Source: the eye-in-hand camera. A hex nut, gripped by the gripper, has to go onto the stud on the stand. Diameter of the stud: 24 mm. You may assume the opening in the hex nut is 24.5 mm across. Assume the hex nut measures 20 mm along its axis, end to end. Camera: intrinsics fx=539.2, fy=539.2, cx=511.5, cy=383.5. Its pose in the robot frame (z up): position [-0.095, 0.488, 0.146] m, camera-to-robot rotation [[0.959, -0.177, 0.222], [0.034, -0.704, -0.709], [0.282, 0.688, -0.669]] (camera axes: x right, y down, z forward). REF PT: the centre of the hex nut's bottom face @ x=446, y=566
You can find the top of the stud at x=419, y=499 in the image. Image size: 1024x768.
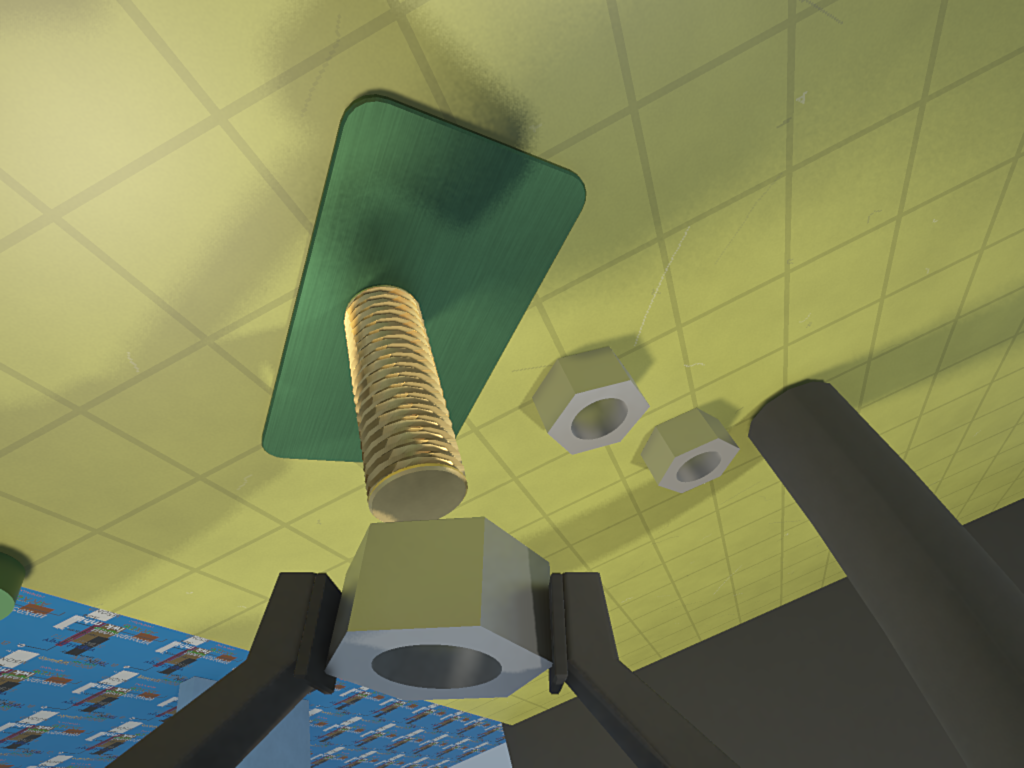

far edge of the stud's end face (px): x=425, y=523
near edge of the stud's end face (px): x=413, y=472
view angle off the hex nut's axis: 63.5°
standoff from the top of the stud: 16.4 mm
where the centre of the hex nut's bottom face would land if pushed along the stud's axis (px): x=432, y=502

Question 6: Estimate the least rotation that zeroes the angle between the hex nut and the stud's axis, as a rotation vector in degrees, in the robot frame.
[1, 16, 0]

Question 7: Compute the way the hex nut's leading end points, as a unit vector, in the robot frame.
[0.28, -0.01, -0.96]

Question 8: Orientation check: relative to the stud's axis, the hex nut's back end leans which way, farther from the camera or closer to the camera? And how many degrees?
closer, 1.2°

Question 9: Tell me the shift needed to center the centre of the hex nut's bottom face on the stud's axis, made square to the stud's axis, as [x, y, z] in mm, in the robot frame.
[-2.8, 2.6, 0.0]

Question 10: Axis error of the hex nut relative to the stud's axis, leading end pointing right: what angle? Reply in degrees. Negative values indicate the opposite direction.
16.4

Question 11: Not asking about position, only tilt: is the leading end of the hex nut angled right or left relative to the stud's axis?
right

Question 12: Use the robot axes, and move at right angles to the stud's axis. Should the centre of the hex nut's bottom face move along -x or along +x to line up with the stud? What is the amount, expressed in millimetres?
-x, 2.8 mm

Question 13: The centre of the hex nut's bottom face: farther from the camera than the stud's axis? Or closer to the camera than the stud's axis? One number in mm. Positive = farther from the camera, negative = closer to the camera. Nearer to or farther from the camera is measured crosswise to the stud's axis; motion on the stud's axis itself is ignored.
2.7

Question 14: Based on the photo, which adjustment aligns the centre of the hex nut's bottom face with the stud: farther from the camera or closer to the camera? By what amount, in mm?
closer, 2.7 mm
